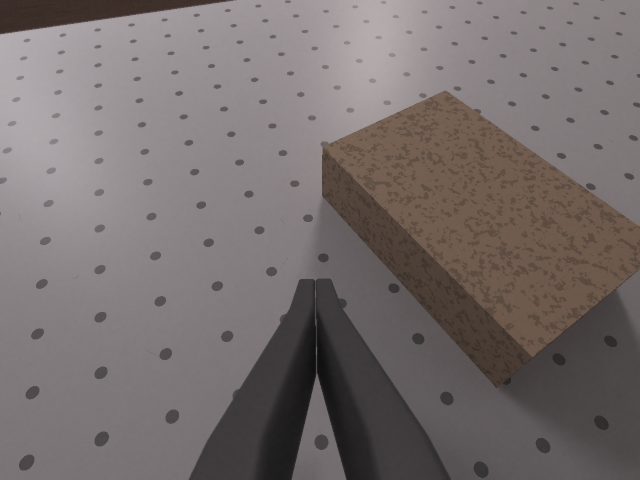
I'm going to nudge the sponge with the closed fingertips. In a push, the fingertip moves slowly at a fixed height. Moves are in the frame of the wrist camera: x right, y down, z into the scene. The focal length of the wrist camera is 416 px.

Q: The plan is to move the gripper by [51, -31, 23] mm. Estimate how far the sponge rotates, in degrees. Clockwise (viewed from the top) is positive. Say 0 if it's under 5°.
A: 0

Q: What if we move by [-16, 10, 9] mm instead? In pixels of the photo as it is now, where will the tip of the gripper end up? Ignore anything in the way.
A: [270, 335]

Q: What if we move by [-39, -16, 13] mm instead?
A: [207, 259]
